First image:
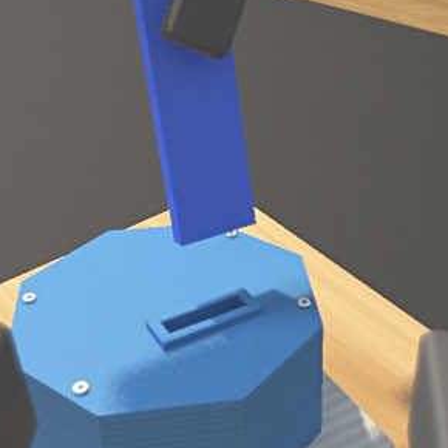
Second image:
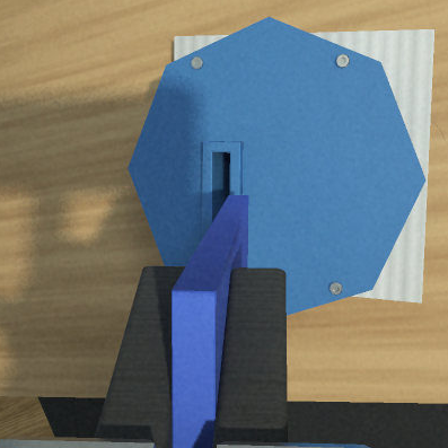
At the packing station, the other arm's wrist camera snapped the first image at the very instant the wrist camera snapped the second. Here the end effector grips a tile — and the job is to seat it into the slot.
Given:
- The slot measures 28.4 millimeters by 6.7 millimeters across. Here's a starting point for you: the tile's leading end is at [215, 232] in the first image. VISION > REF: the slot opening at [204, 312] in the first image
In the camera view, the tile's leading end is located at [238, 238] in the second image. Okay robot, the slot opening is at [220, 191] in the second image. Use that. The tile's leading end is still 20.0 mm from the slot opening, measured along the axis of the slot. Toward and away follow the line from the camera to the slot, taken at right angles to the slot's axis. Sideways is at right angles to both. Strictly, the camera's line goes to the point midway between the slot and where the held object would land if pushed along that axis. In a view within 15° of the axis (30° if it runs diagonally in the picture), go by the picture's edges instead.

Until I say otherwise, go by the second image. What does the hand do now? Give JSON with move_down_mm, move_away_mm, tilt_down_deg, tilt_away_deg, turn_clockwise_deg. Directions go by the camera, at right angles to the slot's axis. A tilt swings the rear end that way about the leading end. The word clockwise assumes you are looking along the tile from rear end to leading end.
{"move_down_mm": -16.9, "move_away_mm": 6.2, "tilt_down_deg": -7, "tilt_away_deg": 12, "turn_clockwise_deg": 0}
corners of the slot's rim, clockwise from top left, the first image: [160, 321], [237, 294], [247, 304], [169, 332]
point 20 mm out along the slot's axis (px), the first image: [201, 262]
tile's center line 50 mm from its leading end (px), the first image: [193, 87]
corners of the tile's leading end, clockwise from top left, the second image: [228, 195], [248, 195], [247, 281], [228, 280]
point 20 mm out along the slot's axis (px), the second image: [199, 198]
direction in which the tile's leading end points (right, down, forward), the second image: [0.02, -0.11, 0.99]
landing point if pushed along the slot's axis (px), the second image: [255, 227]
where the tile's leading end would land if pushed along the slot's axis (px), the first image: [218, 281]
